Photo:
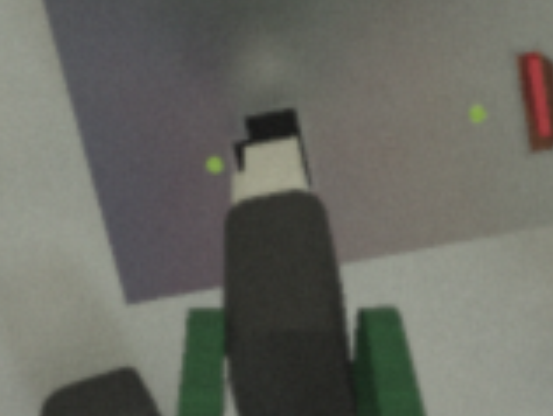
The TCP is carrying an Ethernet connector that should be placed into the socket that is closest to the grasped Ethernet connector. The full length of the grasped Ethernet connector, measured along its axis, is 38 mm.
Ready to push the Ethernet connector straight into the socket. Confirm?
Yes. It's lined up and straight, so slide it straight in.
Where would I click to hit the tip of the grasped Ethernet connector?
[280, 182]
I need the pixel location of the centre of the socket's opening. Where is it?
[278, 151]
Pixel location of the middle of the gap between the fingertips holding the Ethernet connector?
[289, 360]
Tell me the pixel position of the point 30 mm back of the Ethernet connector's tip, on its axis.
[289, 345]
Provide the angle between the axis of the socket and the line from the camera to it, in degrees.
30°
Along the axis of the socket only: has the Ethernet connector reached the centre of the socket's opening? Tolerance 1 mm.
no
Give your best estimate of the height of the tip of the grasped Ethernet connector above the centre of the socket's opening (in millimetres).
7.3 mm
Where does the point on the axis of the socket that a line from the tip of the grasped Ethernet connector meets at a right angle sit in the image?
[280, 182]
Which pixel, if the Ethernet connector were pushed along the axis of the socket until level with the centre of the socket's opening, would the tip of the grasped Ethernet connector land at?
[278, 151]
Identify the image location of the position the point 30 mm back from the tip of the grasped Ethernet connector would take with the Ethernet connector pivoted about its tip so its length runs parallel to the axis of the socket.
[289, 344]
